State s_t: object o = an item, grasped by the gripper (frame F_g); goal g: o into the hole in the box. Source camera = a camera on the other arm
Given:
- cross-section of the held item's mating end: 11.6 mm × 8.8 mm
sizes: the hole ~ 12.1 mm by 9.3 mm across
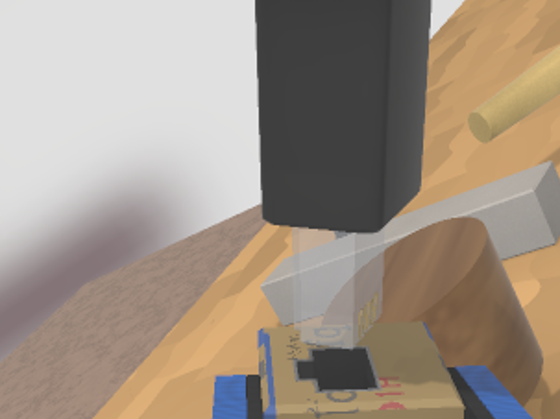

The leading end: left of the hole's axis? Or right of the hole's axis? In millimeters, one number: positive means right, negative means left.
0
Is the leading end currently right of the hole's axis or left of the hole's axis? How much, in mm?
0 mm
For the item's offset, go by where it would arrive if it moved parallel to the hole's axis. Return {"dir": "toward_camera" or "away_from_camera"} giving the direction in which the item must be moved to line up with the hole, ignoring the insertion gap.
{"dir": "toward_camera"}
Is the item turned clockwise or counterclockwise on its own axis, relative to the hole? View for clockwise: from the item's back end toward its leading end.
clockwise
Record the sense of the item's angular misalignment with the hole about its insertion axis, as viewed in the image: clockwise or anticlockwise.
clockwise
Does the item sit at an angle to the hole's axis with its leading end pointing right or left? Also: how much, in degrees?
0°
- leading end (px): (342, 329)
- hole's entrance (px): (343, 368)
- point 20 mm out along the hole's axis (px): (346, 208)
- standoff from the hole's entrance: 4 mm
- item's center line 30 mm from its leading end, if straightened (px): (346, 67)
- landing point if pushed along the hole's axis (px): (341, 361)
